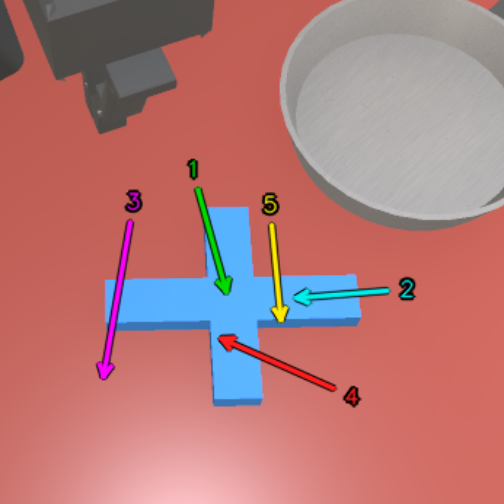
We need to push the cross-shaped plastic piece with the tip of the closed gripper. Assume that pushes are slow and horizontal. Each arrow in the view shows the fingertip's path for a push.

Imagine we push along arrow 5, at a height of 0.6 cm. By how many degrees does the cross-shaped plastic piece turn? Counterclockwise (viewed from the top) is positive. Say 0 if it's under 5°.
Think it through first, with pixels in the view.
The push goes from (271, 224) to (280, 320).
In the view, it goes mostly down.
The center of mass is at (231, 303).
The push's line passes right of the center of mass.
Pushing down, right of the center of mass, turns it clockwise.
Answer: -25
